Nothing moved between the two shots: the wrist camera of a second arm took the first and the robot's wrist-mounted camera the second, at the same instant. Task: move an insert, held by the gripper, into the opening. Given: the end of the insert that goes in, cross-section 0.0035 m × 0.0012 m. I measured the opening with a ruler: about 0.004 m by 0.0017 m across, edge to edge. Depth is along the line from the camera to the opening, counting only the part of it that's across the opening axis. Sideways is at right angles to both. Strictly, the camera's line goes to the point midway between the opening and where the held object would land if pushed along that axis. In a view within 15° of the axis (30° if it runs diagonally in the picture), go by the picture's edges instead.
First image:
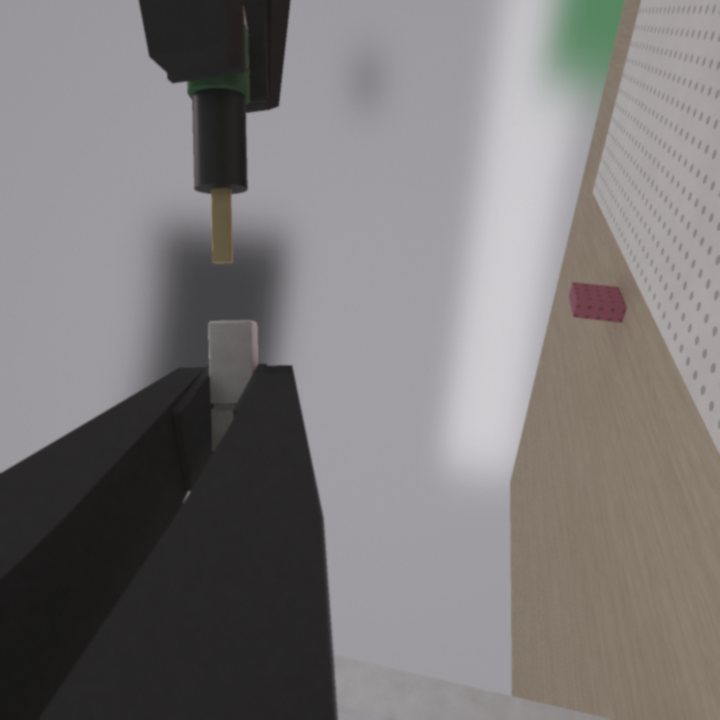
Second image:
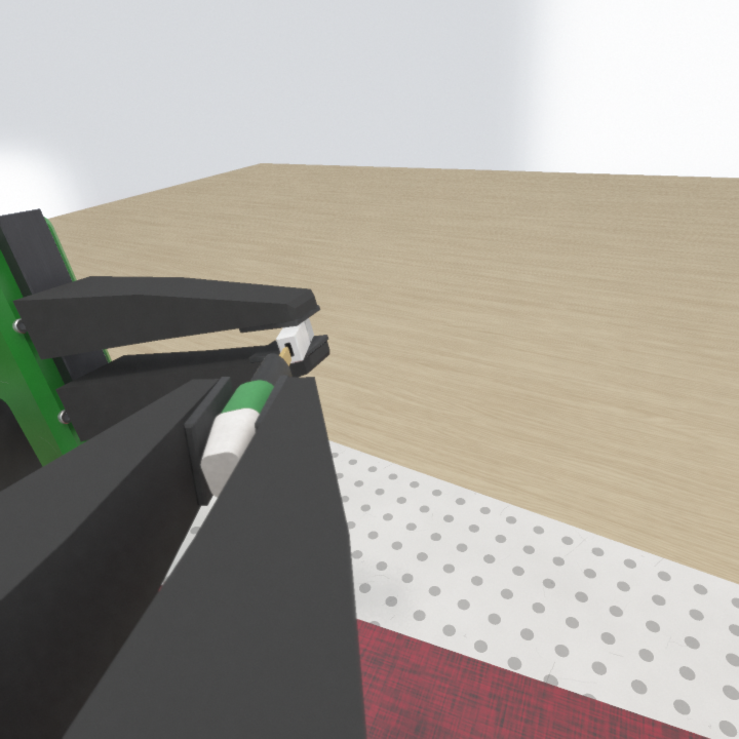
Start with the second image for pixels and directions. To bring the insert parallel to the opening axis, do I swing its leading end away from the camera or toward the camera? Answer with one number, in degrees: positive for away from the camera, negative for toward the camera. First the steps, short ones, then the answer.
Leading end at (287, 354)
50 mm back along its center line: (232, 461)
If it were straight, that would be at (230, 461)
The difference has a component of 1.0 px toward the camera
At about 5.66 px/mm, that's 1.0 / 5.66 = 0.2 mm
Its tail end leans asin(0.2 / 50) = 0° that way
=> 0
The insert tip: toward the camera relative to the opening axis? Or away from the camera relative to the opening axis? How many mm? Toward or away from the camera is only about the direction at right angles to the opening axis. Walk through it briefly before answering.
The second image: leading end at (287, 354), opening at (289, 349)
The first image: leading end at (222, 262), opening at (233, 321)
Let g be the gap along the axis, d the offset away from the second image's camera, and s the offset to the right in the second image
s ≈ 0.1 mm
In the second image it looks 1.1 mm out along the axis: 0.36 g + 0.93 d = 1.1
In the first image it looks 10.7 mm out along the axis: 1.0 g + 0.06 d - 0.04 s = 10.7
Solving: g = 10.9 mm, d = -3.0 mm
=> 3.0 mm toward
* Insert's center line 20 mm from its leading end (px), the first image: (220, 153)
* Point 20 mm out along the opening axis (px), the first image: (230, 209)
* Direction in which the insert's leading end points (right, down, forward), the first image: [0.02, 1.00, 0.00]
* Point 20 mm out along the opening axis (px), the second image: (274, 378)
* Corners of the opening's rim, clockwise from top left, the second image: (284, 343), (290, 342), (294, 356), (288, 357)
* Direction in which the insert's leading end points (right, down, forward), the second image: [0.01, -0.36, 0.93]
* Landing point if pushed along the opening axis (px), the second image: (295, 340)
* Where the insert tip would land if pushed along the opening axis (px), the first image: (224, 322)
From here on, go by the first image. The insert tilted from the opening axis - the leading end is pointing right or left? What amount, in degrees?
0 degrees
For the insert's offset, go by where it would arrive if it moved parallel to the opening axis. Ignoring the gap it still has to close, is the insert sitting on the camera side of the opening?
No
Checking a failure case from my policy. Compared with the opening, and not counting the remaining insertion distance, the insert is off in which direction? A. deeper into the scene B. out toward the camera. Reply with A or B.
A
